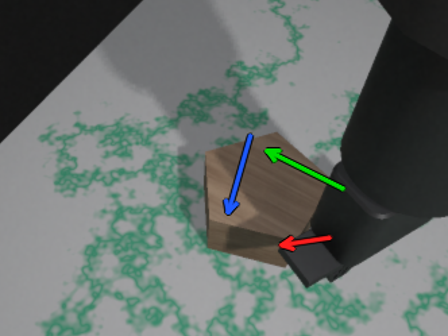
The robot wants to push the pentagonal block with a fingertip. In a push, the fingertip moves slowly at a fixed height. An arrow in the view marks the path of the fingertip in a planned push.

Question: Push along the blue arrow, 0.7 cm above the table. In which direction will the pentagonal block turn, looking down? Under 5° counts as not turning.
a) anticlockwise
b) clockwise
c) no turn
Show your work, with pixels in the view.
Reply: The push goes from (250, 135) to (228, 212).
In the view, it goes mostly down.
The center of mass is at (260, 198). Projected to the push's height, it's at (258, 207).
The push's line passes left of the center of mass.
Pushing down, left of the center of mass, turns it counterclockwise.
Answer: a
